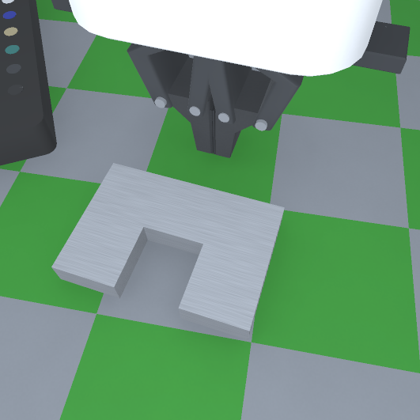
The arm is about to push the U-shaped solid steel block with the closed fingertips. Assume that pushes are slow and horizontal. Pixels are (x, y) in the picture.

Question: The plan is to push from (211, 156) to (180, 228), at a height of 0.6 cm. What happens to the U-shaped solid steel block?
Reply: It slides along with almost no turn.

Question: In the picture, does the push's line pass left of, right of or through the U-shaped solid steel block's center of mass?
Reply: Through it

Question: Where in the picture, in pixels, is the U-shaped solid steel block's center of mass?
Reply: (176, 237)

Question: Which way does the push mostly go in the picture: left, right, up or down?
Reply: down
